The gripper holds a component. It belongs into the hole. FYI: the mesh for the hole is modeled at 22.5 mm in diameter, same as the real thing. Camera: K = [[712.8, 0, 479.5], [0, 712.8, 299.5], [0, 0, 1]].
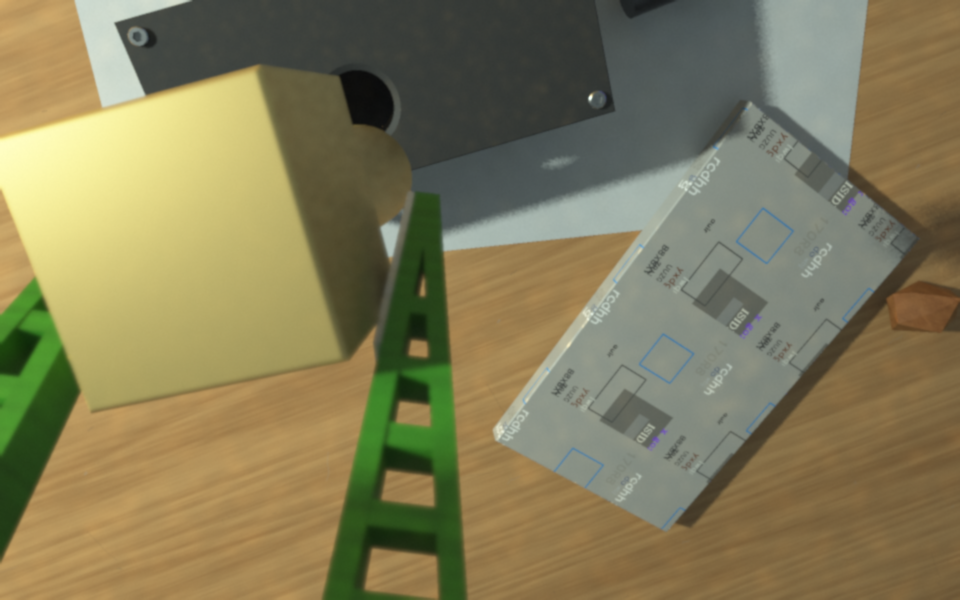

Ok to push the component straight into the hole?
Not yet. Tilt the component's back end 12° right and 6° down in the image, pivoting on its tip. Shift the component 4 mm left and 6 mm up in the image. Then guide it straight in.
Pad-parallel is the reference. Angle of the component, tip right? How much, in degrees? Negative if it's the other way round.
2
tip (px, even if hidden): (364, 176)
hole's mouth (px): (358, 107)
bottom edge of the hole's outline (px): (360, 143)
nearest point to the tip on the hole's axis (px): (342, 149)
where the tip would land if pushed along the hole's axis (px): (372, 125)
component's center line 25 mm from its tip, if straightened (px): (359, 203)
